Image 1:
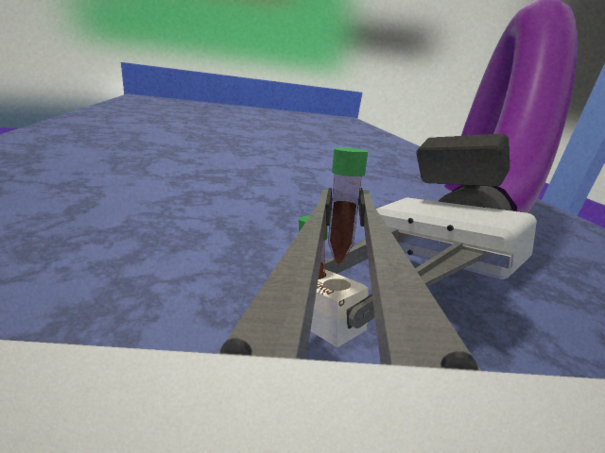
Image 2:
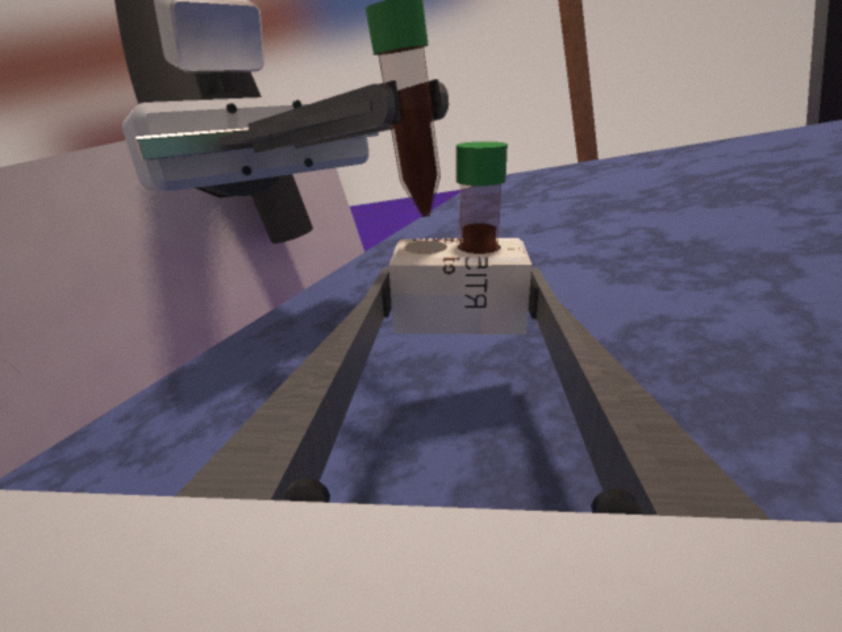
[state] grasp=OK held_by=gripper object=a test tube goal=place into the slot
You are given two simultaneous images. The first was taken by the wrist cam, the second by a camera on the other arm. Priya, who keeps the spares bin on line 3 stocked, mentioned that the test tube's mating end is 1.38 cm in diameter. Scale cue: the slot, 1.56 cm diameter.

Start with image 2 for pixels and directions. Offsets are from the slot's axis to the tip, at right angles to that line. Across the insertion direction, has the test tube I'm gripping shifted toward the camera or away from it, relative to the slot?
It has shifted toward the camera.
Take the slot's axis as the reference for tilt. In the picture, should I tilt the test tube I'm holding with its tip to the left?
Yes
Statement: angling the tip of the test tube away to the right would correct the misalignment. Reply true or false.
false
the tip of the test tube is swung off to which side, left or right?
right
